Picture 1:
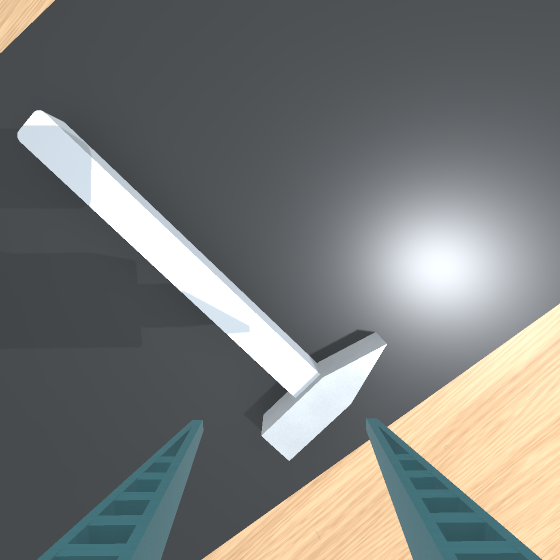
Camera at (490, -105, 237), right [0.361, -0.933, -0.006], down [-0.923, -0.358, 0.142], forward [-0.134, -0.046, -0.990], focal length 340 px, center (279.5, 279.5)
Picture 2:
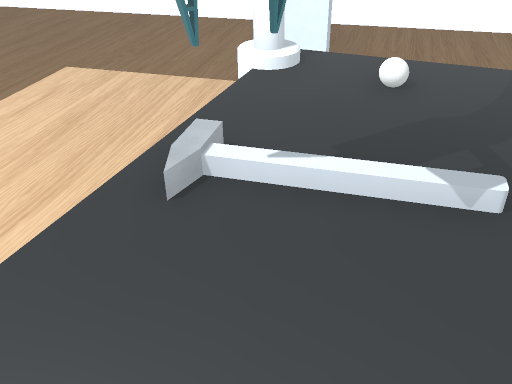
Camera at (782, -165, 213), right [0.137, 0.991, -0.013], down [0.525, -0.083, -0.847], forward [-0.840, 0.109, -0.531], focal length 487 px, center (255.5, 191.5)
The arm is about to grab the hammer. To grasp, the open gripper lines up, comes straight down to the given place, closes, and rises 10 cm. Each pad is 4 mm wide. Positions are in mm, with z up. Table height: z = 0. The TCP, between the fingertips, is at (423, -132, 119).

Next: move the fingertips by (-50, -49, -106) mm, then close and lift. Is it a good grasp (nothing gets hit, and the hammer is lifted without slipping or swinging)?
No

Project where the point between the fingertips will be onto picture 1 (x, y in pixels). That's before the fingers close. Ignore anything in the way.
(321, 424)

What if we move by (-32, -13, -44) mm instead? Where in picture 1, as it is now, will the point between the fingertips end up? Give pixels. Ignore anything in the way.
(285, 438)

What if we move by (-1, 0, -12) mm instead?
(283, 411)

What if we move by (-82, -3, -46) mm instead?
(234, 510)

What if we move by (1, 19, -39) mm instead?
(247, 364)

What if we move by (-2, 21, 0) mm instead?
(230, 409)

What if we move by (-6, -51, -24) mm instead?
(384, 445)

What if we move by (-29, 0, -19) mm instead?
(260, 457)

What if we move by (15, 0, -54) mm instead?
(294, 342)
